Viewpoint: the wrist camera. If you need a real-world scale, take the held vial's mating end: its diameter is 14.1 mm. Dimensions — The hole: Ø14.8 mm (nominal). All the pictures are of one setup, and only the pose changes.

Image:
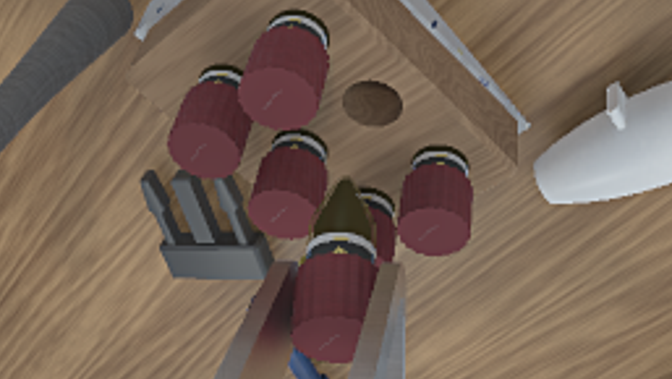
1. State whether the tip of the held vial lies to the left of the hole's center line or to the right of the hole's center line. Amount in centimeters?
Left, 0.3 cm
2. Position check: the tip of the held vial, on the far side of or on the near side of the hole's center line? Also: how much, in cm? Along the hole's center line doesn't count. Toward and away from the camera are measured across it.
Near side, 0.1 cm
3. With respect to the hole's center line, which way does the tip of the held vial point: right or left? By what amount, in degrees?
Left, 5.5 degrees
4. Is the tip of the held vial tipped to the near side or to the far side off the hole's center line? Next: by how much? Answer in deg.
Near side, 2.7 degrees
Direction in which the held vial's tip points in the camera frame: [-0.08, -0.71, 0.70]

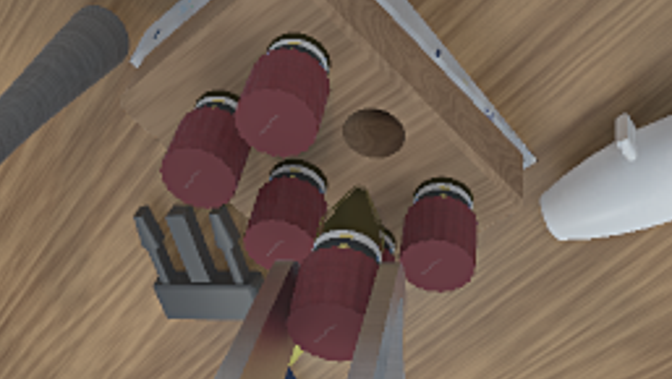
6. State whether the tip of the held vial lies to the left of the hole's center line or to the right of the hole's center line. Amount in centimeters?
0.0 cm
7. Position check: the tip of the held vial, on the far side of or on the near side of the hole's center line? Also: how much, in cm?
Far side, 0.2 cm
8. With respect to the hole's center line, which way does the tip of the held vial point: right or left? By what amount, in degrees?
0.0 degrees
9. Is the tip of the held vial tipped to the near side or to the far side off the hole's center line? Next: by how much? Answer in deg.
0.0 degrees
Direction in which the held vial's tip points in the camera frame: [0.00, -0.61, 0.79]

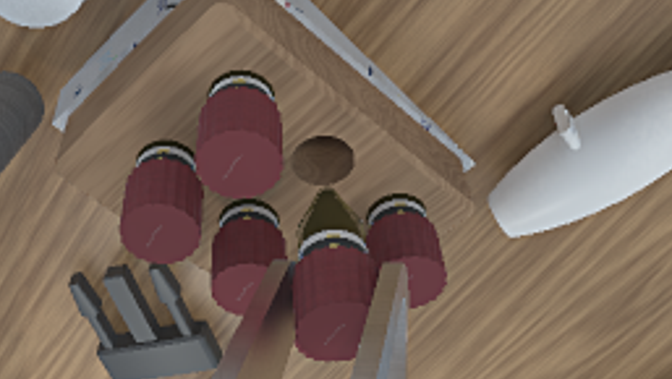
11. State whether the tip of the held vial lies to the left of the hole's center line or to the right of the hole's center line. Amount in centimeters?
0.0 cm
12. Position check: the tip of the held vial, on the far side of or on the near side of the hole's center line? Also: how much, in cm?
0.0 cm
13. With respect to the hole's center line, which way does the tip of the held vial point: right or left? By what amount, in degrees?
0.0 degrees
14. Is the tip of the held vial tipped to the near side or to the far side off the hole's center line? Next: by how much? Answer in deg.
Near side, 0.2 degrees
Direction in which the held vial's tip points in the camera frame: [-0.23, -0.60, 0.77]

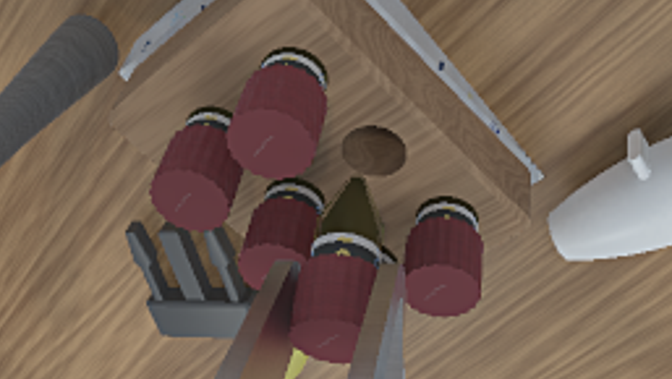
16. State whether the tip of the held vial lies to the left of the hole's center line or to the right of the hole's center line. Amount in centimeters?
Left, 0.2 cm
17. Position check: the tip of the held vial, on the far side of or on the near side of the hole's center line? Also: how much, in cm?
Far side, 0.2 cm
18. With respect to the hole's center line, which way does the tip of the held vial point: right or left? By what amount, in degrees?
Left, 2.2 degrees
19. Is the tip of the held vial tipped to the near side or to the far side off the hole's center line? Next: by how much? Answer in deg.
Near side, 8.5 degrees
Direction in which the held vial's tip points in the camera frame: [0.00, -0.73, 0.68]
